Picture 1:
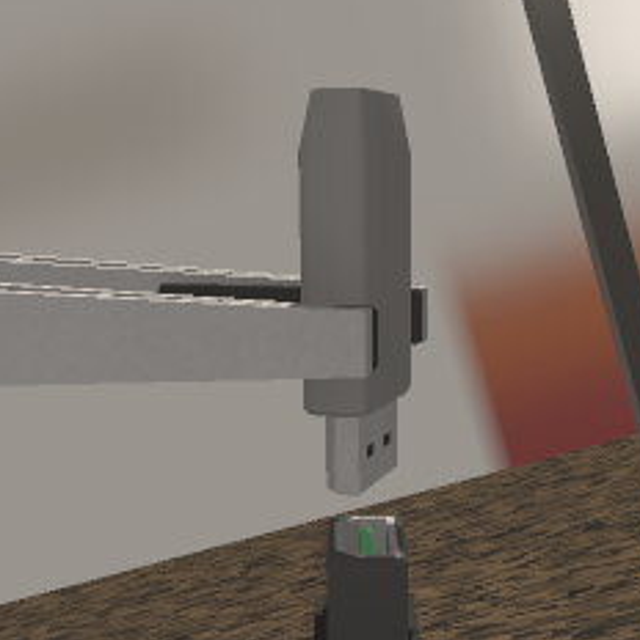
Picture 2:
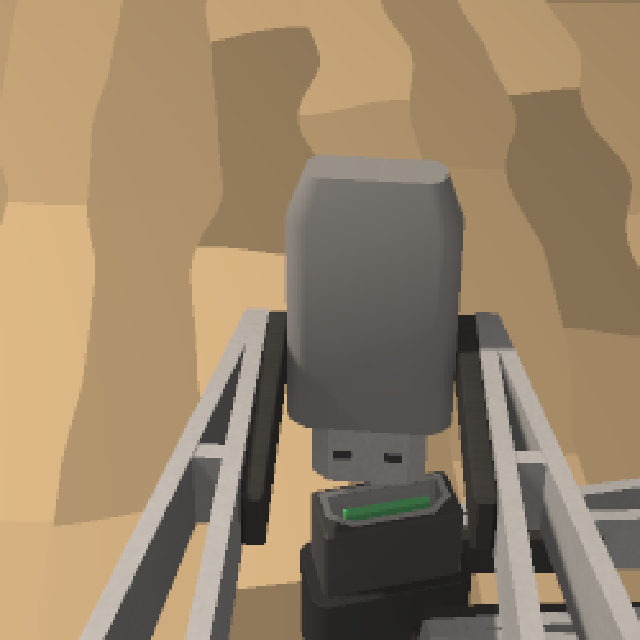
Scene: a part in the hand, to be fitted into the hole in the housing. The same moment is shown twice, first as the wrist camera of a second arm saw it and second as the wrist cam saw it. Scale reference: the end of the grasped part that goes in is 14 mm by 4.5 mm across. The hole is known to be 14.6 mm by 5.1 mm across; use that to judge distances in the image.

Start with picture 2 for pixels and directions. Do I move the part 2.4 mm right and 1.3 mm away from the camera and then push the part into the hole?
No. Roll the part 19.0 degrees counterclockwise, as seen from its rear end. Then make that move, and guide it straight in.
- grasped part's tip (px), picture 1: (360, 480)
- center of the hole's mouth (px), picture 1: (365, 535)
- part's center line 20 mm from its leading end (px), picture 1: (358, 302)
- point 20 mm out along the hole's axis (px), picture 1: (364, 357)
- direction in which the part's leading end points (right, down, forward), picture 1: [0.01, 0.97, 0.24]
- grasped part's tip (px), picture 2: (368, 472)
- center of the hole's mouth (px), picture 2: (386, 501)
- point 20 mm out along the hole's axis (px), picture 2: (390, 371)
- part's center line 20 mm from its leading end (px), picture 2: (371, 337)
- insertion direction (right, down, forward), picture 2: [-0.02, 0.91, 0.42]
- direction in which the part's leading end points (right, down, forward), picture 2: [-0.02, 0.91, 0.42]
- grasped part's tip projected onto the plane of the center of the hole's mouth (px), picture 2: (367, 507)
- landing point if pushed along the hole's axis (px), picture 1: (360, 529)
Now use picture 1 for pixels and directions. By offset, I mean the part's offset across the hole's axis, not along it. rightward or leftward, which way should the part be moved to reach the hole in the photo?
rightward
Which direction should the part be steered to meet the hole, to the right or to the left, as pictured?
It should be steered to the right.
